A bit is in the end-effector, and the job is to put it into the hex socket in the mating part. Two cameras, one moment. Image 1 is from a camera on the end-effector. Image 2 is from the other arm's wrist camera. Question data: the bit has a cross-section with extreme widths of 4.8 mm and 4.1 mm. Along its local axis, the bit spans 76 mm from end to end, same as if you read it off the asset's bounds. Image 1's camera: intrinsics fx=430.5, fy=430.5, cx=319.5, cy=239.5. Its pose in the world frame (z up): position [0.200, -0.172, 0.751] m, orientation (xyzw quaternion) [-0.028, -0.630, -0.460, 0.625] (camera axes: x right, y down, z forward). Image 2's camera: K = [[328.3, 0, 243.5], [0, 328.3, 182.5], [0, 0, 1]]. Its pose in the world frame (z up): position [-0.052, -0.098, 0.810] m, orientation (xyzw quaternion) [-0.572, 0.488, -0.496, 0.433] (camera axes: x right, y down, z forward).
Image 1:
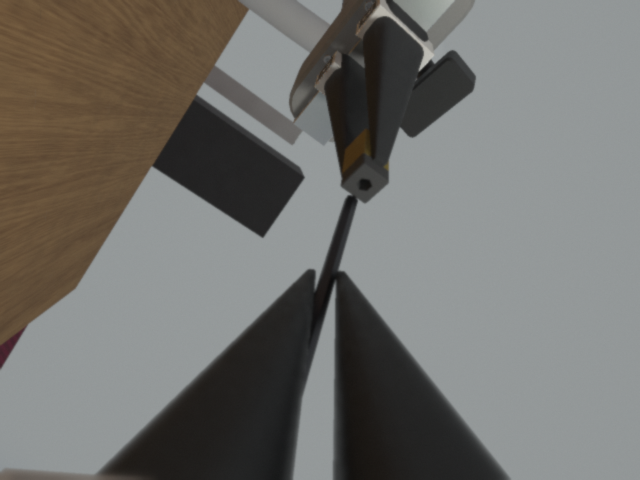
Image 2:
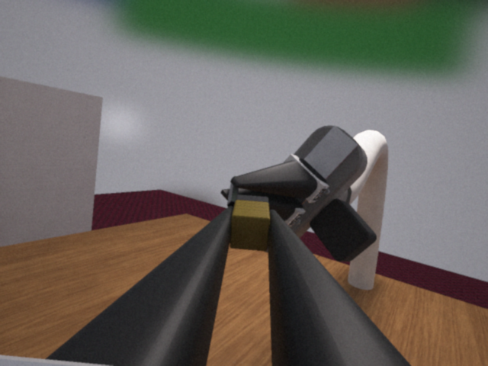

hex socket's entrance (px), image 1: [364, 184]
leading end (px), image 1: [351, 199]
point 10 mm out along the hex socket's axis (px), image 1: [363, 202]
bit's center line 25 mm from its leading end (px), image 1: [337, 247]
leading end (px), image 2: [232, 206]
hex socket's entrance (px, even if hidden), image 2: [251, 209]
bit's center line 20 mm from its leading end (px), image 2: [233, 196]
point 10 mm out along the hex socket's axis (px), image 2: [252, 202]
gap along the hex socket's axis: 0 mm
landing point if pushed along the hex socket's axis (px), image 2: [232, 206]
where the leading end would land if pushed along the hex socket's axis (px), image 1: [351, 199]
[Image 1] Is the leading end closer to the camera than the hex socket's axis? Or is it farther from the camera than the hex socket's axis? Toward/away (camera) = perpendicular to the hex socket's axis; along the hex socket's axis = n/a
farther
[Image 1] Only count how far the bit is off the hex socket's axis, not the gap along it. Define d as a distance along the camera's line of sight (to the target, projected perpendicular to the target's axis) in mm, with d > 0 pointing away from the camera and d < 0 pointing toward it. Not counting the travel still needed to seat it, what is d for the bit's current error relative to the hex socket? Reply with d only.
6
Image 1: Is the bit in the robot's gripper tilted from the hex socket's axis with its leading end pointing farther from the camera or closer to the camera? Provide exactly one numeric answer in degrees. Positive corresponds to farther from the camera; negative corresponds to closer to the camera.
1
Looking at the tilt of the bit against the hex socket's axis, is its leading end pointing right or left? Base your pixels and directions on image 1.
right
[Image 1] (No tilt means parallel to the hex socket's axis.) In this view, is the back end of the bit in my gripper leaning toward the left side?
Yes
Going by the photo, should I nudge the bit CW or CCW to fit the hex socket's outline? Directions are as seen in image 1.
Nudge it 11° CW.
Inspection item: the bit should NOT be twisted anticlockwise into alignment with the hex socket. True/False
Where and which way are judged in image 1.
True
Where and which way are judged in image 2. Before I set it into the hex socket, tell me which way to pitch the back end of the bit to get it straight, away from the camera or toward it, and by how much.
Toward the camera by 6°
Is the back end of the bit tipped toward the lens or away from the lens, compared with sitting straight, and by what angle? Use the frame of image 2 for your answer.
Away from the lens, 6°
